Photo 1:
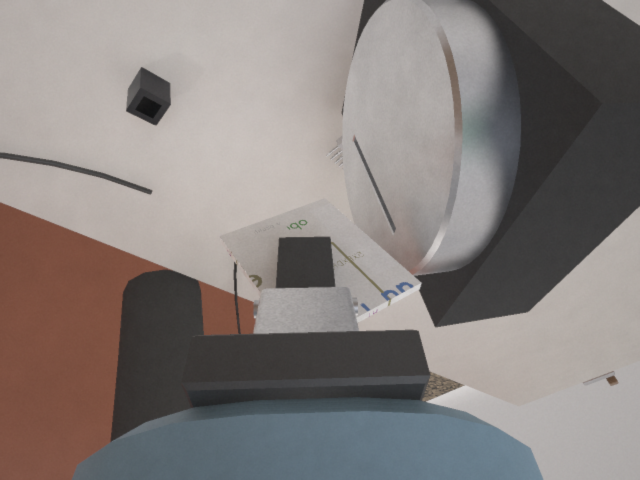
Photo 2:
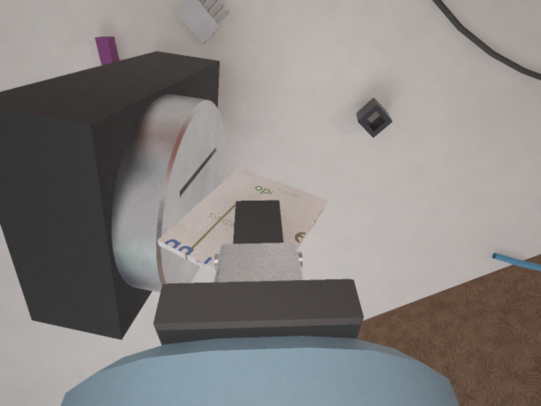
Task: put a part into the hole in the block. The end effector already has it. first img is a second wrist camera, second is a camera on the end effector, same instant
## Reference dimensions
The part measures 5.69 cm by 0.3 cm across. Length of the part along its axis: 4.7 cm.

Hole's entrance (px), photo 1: (371,180)
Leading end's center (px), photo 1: (367,238)
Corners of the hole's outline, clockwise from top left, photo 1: (354,135), (395,228), (392,234), (352,141)
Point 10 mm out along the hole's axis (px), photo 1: (349,181)
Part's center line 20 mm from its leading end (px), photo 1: (323,257)
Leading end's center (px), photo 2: (203,201)
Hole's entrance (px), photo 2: (200,169)
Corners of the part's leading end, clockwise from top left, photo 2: (157,239), (239,167), (239,172), (158,245)
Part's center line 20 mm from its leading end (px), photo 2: (241,218)
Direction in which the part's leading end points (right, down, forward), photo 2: [-0.87, -0.34, 0.35]
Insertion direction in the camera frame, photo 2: [-0.98, -0.18, 0.07]
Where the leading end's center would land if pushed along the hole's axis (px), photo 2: (178,196)
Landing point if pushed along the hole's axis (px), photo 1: (395,235)
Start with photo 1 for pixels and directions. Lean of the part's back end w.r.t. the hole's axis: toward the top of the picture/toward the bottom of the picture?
Down
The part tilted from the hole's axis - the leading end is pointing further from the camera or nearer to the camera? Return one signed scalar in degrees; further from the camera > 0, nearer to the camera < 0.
14
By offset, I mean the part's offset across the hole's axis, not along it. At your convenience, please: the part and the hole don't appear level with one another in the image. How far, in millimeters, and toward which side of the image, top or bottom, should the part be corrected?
Toward the top, 23.1 mm
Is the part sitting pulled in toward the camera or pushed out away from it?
Pulled in toward the camera, 20.3 mm.
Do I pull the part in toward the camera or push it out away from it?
Push it out away from the camera, 20.3 mm.
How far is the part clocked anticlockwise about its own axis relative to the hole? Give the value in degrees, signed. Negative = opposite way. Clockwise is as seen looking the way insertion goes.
11
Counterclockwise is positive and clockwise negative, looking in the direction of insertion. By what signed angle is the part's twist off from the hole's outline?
+11°
